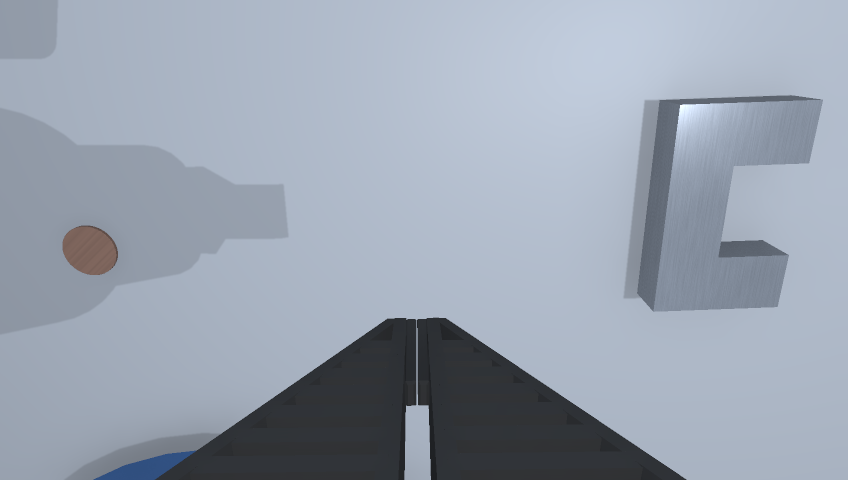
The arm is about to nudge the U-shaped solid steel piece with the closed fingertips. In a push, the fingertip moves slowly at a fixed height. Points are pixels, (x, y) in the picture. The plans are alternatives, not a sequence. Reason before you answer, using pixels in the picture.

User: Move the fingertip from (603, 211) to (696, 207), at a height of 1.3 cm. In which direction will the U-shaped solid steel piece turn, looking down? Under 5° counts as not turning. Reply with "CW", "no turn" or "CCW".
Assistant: Center of mass: (711, 207)
Looking along the push, its line passes 0.1 cm left of the center of mass.
That leaves almost no lever to turn it.
Answer: no turn

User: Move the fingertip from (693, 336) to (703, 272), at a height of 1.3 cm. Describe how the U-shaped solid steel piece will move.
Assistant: Center of mass: (711, 207)
The line of the push goes through the center of mass.
That leaves almost no lever to turn it.
Answer: It slides along with almost no turn.

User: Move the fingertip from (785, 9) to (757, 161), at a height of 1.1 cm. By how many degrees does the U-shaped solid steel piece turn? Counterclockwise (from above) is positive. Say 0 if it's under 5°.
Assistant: Center of mass: (711, 207)
Looking along the push, its line passes 1.6 cm left of the center of mass.
Pushing on the left turns it clockwise.
Answer: -7

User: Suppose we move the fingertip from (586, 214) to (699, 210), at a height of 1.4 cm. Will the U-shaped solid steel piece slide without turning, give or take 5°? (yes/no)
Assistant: Center of mass: (711, 207)
The line of the push goes through the center of mass.
That leaves almost no lever to turn it.
Answer: yes

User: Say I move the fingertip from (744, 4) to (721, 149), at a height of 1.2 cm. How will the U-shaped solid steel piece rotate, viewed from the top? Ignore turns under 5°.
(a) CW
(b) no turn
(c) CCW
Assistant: Center of mass: (711, 207)
Looking along the push, its line passes 0.1 cm right of the center of mass.
That leaves almost no lever to turn it.
Answer: b
